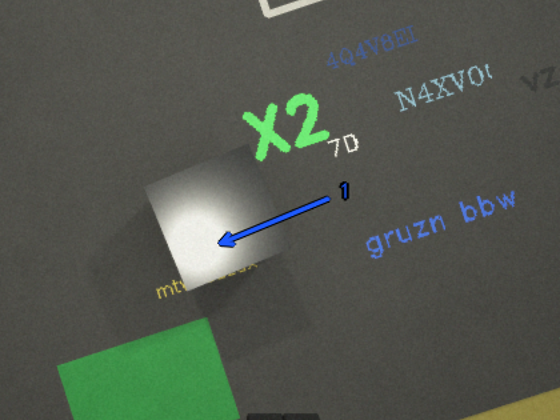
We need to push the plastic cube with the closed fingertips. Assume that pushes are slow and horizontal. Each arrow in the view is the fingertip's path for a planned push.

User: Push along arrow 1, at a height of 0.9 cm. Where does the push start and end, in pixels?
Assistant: From (327, 198) to (221, 243)

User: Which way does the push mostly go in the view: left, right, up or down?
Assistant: left

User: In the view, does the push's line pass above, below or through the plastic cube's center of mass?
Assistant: Below it

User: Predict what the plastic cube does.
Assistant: It slides, and turns clockwise by about 45° (seen from above).
